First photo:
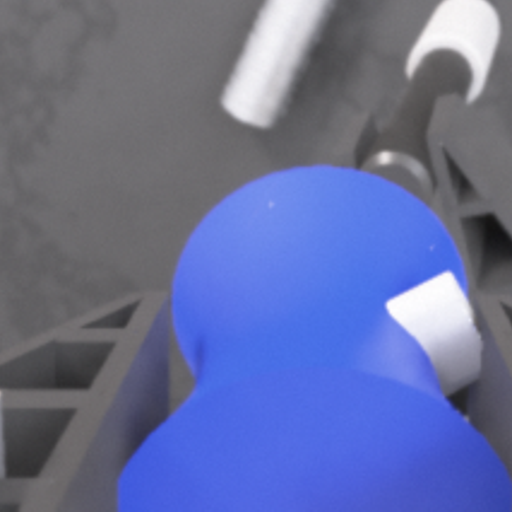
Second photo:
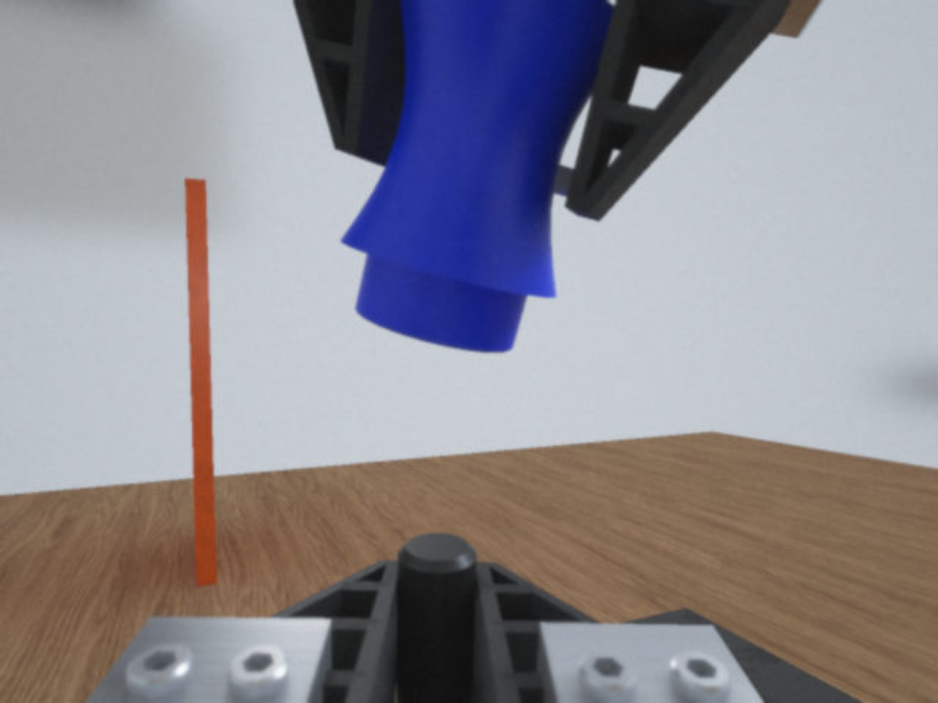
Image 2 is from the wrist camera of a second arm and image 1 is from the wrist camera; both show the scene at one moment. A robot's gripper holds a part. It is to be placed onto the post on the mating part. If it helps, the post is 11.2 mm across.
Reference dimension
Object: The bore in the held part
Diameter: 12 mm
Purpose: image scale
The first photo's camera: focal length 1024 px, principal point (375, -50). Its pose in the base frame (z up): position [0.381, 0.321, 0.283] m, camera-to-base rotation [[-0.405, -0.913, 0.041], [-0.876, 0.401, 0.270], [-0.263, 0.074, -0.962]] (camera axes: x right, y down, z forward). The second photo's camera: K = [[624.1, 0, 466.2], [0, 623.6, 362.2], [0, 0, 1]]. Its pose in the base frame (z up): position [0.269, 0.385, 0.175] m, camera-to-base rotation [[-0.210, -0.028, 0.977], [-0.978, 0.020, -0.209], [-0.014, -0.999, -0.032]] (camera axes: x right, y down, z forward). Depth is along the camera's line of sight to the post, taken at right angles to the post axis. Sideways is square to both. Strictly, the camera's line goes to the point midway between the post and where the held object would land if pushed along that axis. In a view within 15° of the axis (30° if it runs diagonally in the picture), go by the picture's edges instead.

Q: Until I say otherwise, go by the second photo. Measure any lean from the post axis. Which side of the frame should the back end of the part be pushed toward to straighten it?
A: Left
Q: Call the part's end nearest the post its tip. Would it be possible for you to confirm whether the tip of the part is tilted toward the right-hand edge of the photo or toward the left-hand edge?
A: It is tilted toward the left-hand edge.
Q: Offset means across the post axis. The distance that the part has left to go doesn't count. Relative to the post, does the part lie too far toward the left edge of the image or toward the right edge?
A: It lies too far toward the left edge.
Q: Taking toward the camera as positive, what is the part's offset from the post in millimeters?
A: -5.1 mm
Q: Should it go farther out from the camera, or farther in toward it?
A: Farther in toward the camera, 5.1 mm.
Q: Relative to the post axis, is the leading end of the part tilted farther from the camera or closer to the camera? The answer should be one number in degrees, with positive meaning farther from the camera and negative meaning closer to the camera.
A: 5
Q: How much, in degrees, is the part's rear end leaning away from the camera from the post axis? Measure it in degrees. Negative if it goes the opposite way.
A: -5
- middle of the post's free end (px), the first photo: (392, 192)
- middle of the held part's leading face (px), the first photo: (321, 263)
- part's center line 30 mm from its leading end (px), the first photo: (317, 445)
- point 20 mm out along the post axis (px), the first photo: (362, 260)
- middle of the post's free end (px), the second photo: (437, 545)
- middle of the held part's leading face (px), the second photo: (434, 327)
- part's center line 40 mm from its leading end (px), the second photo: (510, 26)
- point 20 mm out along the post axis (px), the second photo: (440, 406)
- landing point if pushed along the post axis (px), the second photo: (431, 530)
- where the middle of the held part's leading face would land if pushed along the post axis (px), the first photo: (375, 160)
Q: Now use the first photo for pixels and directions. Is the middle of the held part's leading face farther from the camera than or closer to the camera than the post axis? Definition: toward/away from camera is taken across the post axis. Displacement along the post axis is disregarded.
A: closer
